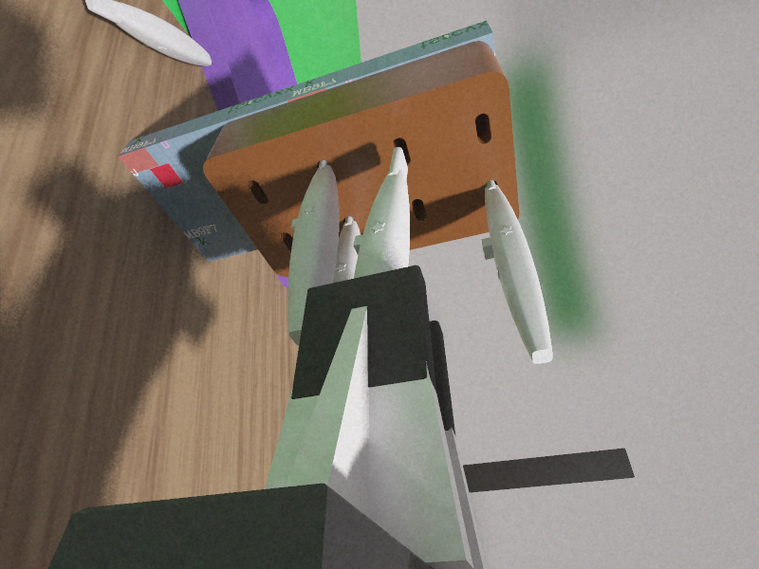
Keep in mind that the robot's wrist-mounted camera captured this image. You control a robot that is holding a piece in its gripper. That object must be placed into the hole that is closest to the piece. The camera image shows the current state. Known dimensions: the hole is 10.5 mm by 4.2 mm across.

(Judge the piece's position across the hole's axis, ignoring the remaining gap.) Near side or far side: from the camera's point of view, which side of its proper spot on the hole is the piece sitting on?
Near side
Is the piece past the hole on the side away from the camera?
No
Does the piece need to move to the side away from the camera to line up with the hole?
Yes
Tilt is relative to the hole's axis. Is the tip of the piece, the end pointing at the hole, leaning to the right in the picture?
Yes
